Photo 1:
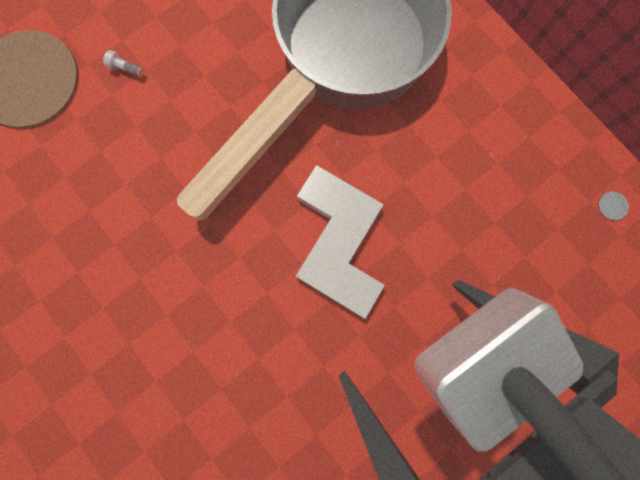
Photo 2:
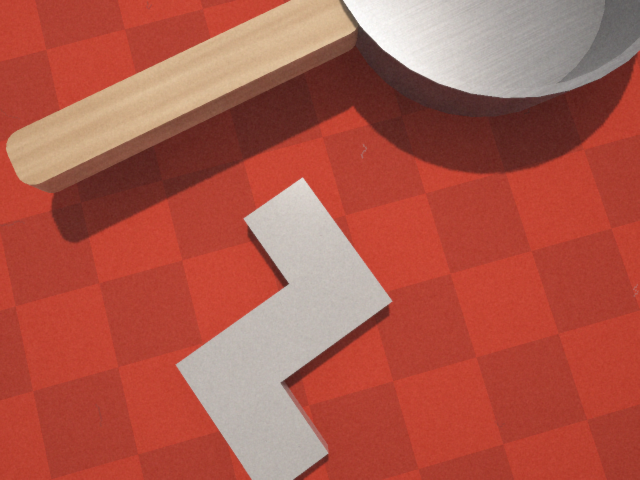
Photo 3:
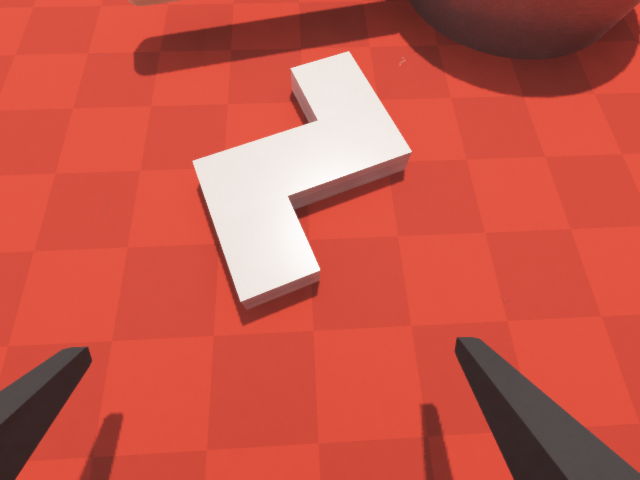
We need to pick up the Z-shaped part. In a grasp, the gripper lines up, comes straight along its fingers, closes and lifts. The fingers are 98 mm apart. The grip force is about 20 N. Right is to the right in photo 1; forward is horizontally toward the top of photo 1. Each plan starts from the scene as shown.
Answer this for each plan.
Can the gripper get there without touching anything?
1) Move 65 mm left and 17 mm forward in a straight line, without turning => Yes
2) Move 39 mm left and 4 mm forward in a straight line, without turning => Yes
